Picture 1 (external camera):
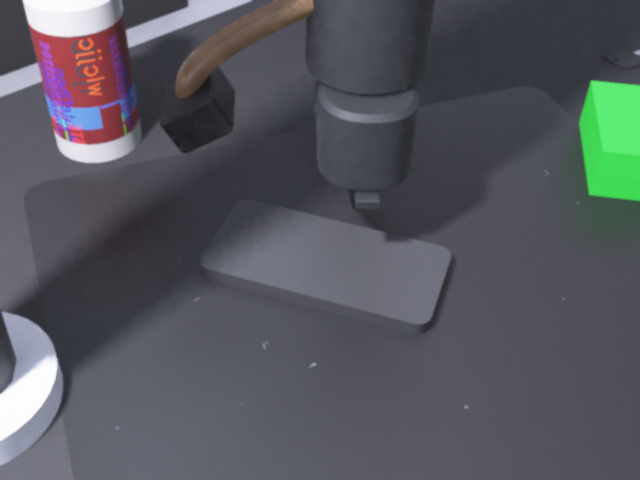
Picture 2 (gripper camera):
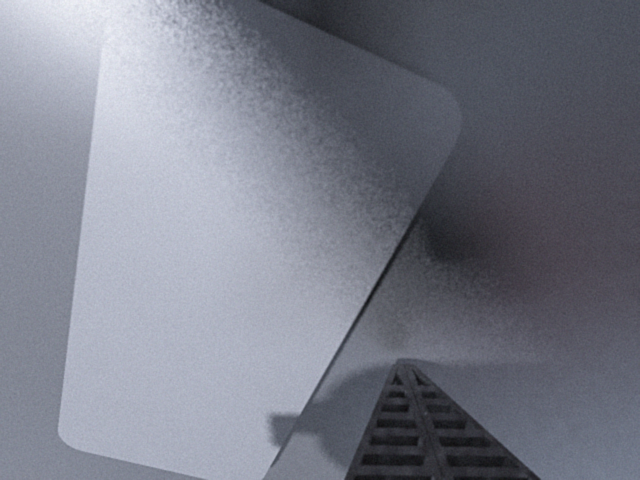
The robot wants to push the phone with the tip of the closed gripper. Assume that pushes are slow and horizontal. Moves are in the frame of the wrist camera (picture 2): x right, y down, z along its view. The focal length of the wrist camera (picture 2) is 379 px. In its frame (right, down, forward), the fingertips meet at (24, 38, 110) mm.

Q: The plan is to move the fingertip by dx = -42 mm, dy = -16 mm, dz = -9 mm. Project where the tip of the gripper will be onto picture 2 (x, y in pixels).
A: (253, 319)

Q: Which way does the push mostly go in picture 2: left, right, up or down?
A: left

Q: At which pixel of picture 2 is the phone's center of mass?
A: (216, 308)

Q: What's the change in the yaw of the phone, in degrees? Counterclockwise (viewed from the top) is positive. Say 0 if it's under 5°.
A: 0

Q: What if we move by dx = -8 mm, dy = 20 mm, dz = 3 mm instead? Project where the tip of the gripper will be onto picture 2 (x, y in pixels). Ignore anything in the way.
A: (373, 432)
